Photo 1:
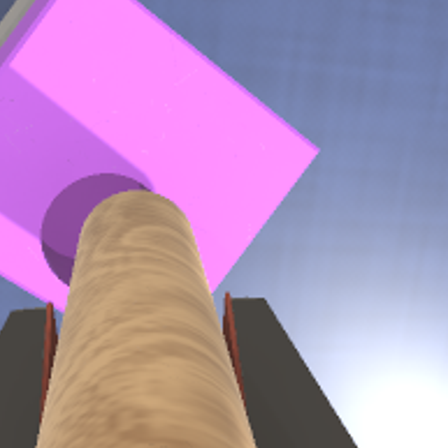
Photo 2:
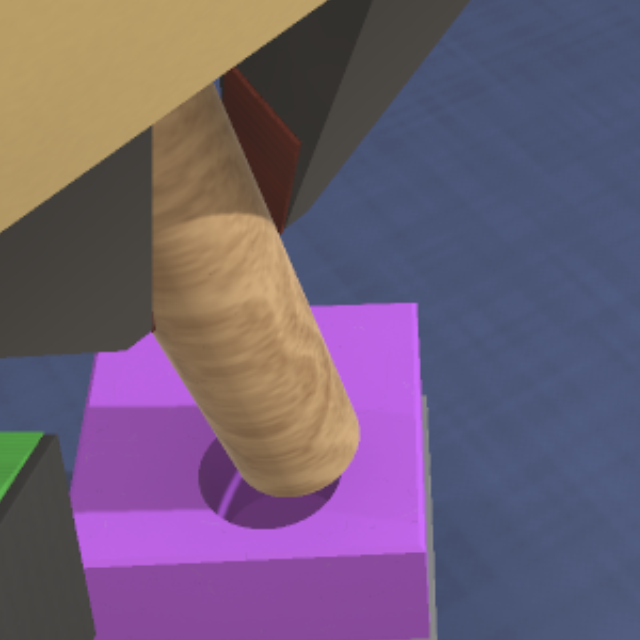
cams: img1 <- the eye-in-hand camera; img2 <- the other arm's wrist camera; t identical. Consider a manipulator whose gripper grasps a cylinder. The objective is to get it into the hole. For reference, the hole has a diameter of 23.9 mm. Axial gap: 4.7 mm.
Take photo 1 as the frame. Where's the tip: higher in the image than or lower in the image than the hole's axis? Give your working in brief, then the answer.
Tip at (137, 246), hole at (105, 235)
Gap along the axis ≈ 4.7 mm
Pushed straight in, it lands at (132, 239)
Its miss has a component of 6.0 px toward the bottom of the picture
Scale that way ≈ 5.07 px/mm
Offset = 6.0 / 5.07 = 1.2 mm
=> lower
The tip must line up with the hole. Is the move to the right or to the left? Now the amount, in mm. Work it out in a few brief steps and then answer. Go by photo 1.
Tip at (137, 246), hole at (105, 235)
Gap along the axis ≈ 4.7 mm
Pushed straight in, it lands at (132, 239)
Its miss has a component of 27.1 px to the right
Scale that way ≈ 5.27 px/mm
Offset = 27.1 / 5.27 = 5.1 mm
=> left, 5.1 mm
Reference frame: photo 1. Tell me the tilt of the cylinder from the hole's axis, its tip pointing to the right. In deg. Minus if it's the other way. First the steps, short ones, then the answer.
Tip at (137, 246)
50 mm back along its center line: (141, 355)
If it were straight, that would be at (213, 353)
The difference has a component of 70.3 px to the left
At about 7.66 px/mm, that's 70.3 / 7.66 = 9.2 mm
Its rear end leans asin(9.2 / 50) = 11° that way, so its tip points to the right
=> 11
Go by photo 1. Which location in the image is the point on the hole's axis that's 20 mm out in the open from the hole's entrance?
(124, 267)
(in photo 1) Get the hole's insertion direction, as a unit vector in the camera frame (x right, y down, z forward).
[-0.29, -0.25, 0.92]
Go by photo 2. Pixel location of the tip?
(296, 440)
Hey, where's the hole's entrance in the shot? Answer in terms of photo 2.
(270, 469)
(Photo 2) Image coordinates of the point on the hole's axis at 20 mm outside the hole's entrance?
(253, 393)
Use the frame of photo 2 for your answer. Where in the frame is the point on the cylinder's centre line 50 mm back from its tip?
(195, 247)
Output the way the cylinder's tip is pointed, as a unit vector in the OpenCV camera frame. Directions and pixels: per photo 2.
[0.13, 0.52, 0.84]
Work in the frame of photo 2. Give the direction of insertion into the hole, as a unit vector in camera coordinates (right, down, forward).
[-0.01, 0.62, 0.78]
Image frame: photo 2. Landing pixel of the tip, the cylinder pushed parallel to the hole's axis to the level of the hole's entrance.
(299, 457)
